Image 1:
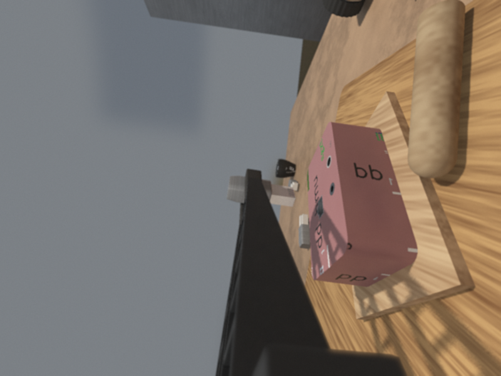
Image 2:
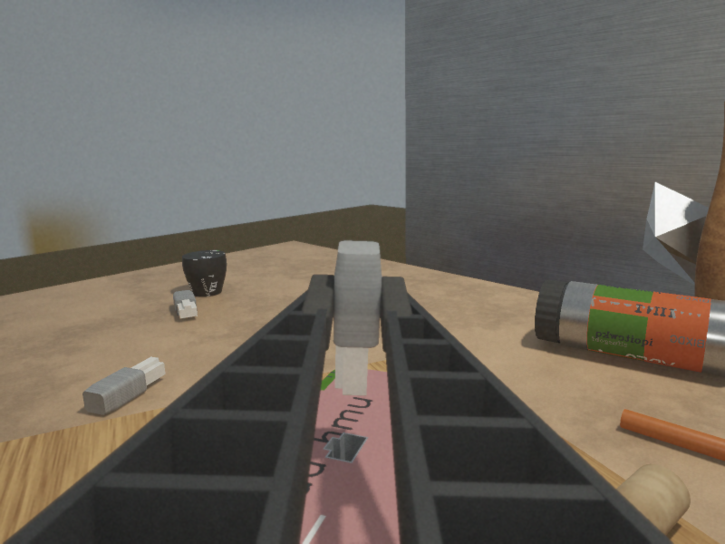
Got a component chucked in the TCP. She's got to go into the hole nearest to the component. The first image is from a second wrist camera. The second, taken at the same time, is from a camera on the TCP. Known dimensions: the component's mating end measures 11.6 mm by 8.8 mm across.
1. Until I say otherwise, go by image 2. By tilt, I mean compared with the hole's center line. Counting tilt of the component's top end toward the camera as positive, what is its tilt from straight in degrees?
4°
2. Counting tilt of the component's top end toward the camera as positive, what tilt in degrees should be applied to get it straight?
-4°
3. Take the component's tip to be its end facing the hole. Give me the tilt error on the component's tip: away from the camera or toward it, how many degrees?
Away from the camera, 4°
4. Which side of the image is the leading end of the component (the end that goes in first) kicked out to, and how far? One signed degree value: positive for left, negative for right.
3°
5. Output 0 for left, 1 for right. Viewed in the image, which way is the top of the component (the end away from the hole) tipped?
1
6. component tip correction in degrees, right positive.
3
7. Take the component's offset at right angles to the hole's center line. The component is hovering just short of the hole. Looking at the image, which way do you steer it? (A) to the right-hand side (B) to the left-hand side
B
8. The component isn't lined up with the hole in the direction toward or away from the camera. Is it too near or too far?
Too far
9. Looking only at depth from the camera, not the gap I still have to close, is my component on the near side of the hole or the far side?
It's on the far side.
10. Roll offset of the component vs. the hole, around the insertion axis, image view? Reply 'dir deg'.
ccw 21
